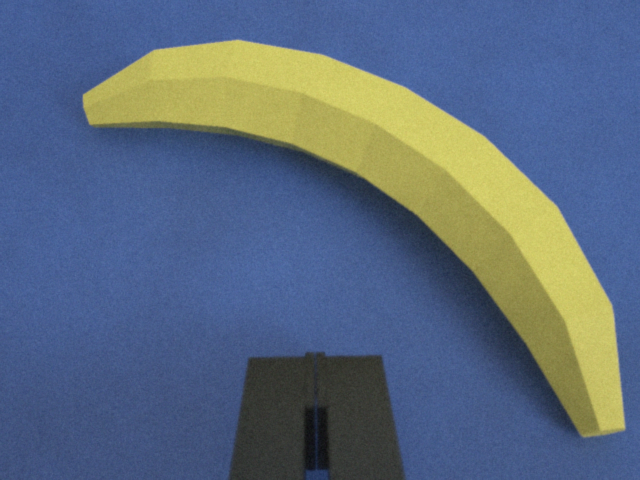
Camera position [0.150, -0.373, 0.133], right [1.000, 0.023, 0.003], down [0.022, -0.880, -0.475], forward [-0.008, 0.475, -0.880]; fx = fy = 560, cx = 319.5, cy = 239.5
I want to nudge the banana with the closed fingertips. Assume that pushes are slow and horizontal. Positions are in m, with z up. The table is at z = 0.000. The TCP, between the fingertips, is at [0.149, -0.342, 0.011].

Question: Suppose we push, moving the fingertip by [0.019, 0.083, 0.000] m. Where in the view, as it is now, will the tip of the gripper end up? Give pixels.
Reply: [388, 95]

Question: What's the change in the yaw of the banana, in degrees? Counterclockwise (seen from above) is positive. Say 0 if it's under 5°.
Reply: 29
